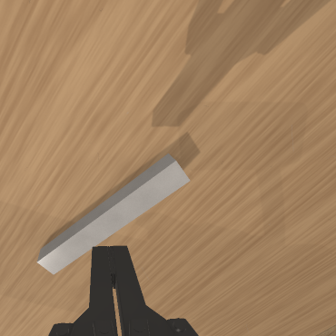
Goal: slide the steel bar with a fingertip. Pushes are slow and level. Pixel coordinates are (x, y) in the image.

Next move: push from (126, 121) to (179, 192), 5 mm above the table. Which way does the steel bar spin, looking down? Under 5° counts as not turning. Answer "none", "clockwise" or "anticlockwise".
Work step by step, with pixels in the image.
In the image, it goes mostly down.
The center of mass is at (106, 219).
The push's line passes right of the center of mass.
Pushing down, right of the center of mass, turns it clockwise.
Answer: clockwise
